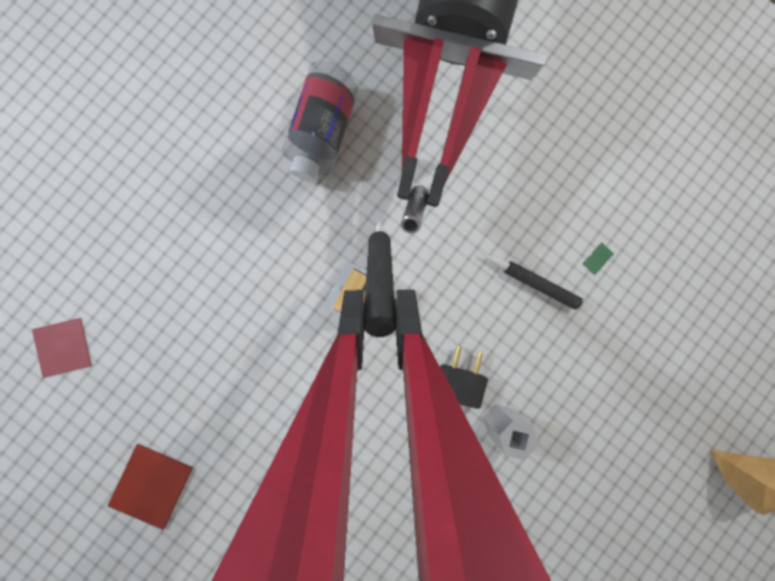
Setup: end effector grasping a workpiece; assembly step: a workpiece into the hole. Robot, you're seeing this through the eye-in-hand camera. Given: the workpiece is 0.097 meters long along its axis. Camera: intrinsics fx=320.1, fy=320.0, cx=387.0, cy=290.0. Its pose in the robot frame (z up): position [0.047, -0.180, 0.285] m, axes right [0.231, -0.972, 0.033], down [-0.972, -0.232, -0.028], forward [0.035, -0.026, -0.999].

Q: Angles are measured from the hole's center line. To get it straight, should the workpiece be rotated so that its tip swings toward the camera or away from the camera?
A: Toward the camera
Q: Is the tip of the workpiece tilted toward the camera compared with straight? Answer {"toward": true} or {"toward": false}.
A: {"toward": false}
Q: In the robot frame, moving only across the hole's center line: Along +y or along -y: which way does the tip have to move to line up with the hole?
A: -y
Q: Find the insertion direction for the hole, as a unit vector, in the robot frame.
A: [0.75, -0.06, -0.66]
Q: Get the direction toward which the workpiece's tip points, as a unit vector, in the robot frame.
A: [0.58, 0.13, -0.81]
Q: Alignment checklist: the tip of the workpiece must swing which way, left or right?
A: right
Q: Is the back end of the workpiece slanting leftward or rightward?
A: It slants rightward.
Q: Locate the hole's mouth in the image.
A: (410, 225)
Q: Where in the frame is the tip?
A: (379, 222)
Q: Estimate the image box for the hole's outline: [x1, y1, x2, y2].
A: [403, 219, 418, 232]
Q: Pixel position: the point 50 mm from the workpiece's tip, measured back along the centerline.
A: (379, 263)
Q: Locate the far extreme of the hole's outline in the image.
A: (408, 231)
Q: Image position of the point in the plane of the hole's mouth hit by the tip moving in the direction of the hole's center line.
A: (380, 220)
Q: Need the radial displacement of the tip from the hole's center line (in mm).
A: 19.0 mm
